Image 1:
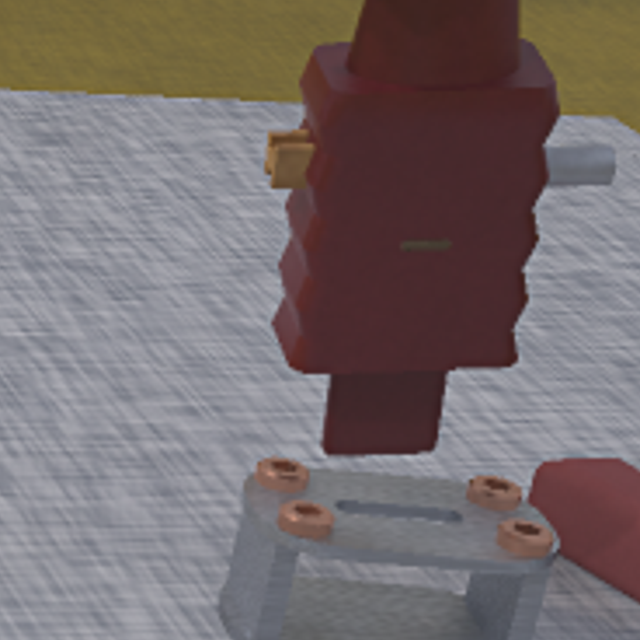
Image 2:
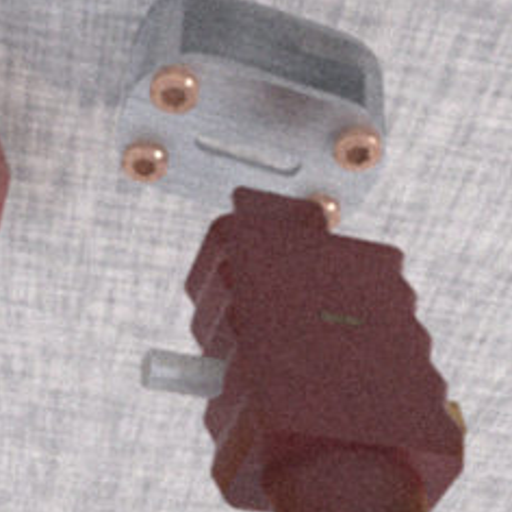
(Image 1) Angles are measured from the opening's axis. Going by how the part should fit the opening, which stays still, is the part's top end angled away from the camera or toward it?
The top end is angled 10 degrees toward the camera.

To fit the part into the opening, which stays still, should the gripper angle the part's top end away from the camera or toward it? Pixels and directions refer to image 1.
Angle the top end 10 degrees away from the camera.

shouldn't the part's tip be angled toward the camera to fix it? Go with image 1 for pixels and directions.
yes

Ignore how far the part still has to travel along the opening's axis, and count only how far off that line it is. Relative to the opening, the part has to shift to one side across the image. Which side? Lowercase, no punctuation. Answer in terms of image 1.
right

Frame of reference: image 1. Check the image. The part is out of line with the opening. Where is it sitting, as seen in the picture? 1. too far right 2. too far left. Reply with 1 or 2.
2

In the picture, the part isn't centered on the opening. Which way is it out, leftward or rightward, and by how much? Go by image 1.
Leftward, 4.3 mm

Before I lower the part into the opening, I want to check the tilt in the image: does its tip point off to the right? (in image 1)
Yes
